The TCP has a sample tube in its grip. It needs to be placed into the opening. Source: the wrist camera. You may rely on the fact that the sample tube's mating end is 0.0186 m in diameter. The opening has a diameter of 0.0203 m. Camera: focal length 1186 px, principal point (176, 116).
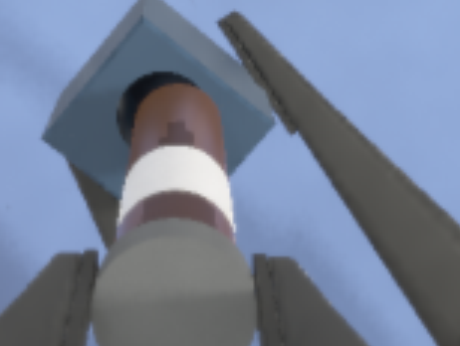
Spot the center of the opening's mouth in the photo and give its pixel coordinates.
(163, 116)

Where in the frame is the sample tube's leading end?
(178, 124)

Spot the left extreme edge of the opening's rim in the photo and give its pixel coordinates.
(116, 116)

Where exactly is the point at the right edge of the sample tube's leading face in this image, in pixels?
(217, 125)

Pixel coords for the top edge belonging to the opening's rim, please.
(163, 71)

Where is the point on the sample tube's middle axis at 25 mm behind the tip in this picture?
(177, 157)

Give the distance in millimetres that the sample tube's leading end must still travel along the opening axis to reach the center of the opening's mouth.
Hard to tell when looking along the axis: about 0 to 11 mm. A look from the side would settle it.

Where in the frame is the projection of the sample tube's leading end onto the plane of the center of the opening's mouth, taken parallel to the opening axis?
(178, 122)

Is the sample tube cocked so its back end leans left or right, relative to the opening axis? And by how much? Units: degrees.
left, 0.3°

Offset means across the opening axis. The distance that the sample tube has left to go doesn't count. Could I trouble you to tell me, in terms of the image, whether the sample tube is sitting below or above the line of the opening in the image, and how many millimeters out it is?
Below, 1 mm

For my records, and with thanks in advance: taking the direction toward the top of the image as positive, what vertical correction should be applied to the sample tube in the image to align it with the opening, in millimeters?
+1 mm

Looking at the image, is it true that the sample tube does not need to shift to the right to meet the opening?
Yes

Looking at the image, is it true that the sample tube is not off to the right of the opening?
No
